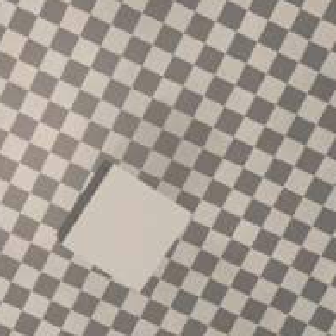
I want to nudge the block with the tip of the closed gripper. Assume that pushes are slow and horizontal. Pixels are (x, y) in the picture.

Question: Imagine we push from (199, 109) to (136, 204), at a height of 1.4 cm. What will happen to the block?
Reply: It slides along with almost no turn.

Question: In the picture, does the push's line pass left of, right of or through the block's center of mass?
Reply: Through it

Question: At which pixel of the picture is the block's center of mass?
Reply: (121, 224)

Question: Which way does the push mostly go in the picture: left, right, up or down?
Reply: down
